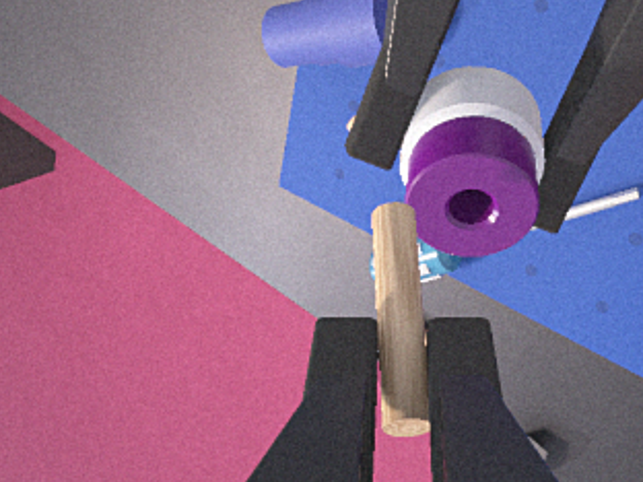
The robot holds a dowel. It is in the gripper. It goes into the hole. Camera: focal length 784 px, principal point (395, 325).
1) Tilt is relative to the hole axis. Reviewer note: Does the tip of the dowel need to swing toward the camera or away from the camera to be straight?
The tip needs to swing 13.6° away from the camera.
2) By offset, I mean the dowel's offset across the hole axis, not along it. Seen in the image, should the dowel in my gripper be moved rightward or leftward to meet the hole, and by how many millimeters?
Rightward, 12.0 mm
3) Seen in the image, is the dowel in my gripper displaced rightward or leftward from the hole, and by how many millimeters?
Leftward, 12.0 mm
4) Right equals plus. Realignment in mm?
12.0 mm
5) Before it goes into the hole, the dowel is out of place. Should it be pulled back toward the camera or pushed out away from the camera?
Pushed out
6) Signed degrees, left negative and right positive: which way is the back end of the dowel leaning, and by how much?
+6.7°
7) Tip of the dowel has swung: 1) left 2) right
1
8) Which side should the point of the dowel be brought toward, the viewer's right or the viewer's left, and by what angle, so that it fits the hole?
The viewer's right, 6.7°
